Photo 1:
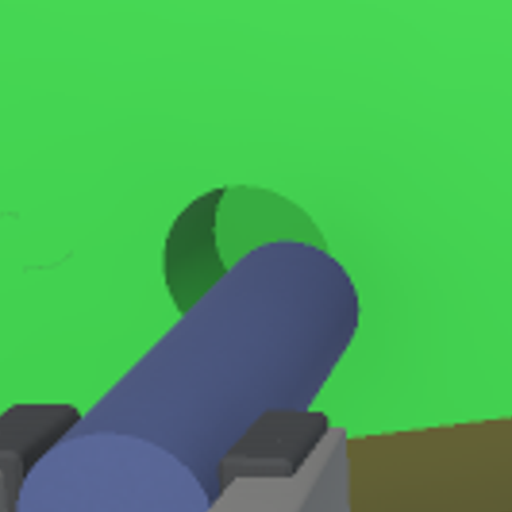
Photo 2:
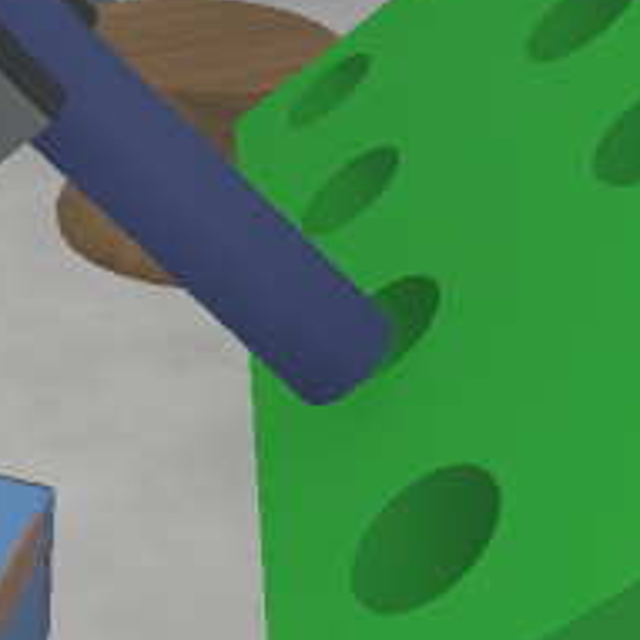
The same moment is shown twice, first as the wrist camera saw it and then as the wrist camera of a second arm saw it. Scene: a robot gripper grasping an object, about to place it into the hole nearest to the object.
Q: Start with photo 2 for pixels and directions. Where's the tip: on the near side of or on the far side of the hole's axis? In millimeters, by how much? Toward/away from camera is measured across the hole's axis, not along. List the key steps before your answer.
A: Photo 2: tip at (345, 357), hole at (379, 330)
Photo 1: tip at (291, 306), hole at (248, 269)
Let g be the gap along the axis, d the offset away from photo 2's camera, and s the offset to the right in photo 2
s ≈ -5.8 mm
In photo 2 it looks 0.4 mm out along the axis: 0.9 g + 0.44 d + 0.01 s = 0.4
In photo 1 it looks -1.0 mm out along the axis: 0.33 g + 0.92 d - 0.21 s = -1.0
Solving: g = 2.0 mm, d = -3.1 mm
Answer: 3.1 mm to the near side
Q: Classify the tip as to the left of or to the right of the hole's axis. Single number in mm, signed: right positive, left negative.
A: -5.8
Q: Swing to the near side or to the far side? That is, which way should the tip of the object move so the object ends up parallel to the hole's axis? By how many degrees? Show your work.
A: Tip at (345, 357)
50 mm back along its center line: (76, 101)
If it were straight, that would be at (86, 89)
The difference has a component of 2.1 px to the near side
At about 1.83 px/mm, that's 2.1 / 1.83 = 1.1 mm
Its rear end leans asin(1.1 / 50) = 1° that way, so its tip points to the far side
Answer: 1° to the near side
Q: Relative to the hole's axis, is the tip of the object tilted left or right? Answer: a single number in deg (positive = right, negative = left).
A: 2
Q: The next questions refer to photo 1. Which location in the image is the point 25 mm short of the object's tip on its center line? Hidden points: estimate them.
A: (243, 366)
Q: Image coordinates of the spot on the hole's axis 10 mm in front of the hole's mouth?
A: (224, 287)
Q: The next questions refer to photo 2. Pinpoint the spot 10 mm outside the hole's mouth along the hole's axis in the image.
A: (330, 279)
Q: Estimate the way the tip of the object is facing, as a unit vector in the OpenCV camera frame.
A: [0.71, 0.67, 0.22]
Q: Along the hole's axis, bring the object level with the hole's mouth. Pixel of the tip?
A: (355, 368)
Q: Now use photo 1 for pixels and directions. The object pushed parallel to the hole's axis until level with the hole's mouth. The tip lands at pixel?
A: (295, 303)
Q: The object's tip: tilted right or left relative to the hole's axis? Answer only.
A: Left
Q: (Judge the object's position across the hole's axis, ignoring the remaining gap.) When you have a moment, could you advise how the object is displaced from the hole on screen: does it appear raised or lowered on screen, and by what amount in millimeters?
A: Lowered, 4.0 mm
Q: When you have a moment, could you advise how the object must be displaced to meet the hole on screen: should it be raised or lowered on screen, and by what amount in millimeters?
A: Raised, 4.0 mm
